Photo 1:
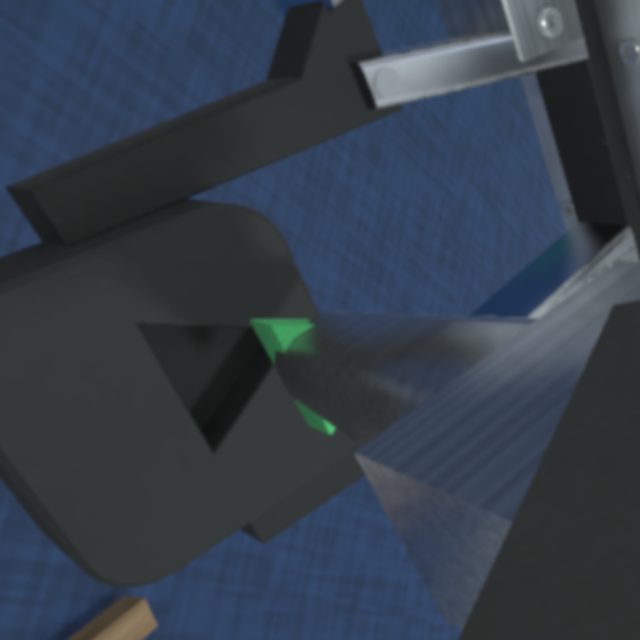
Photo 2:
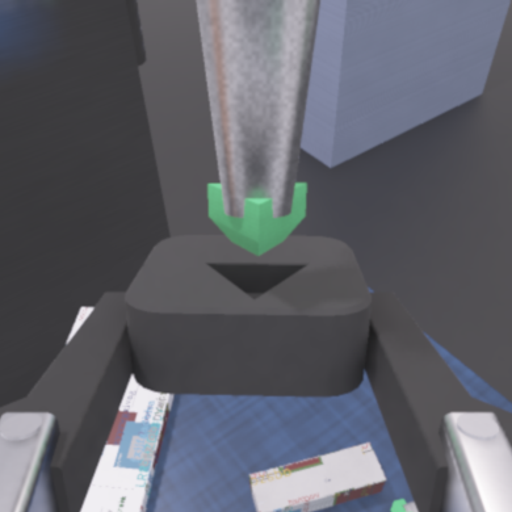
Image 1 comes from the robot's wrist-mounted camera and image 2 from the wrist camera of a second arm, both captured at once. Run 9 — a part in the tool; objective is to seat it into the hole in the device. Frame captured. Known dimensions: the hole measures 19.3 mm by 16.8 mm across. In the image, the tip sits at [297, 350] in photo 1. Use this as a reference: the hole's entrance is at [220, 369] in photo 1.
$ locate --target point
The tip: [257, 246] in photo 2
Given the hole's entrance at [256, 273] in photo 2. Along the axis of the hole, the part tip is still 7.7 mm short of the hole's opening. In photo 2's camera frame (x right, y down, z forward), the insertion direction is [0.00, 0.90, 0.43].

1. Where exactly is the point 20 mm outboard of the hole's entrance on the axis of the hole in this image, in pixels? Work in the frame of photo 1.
[297, 399]
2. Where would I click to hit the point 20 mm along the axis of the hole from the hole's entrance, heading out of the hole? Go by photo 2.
[256, 161]
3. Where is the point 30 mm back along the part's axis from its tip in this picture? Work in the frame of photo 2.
[258, 40]
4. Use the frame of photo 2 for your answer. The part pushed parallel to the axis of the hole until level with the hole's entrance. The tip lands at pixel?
[257, 289]
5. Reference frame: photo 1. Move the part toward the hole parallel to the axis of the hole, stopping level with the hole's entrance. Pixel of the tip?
[269, 341]
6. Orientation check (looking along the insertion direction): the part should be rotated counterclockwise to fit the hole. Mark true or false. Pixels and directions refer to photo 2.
False
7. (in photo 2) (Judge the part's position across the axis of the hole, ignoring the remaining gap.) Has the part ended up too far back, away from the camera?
No
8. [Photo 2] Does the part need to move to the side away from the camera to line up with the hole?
Yes
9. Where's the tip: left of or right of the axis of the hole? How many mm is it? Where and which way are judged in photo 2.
Right, 0.2 mm
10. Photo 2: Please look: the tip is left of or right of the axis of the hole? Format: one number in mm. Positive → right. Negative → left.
0.2
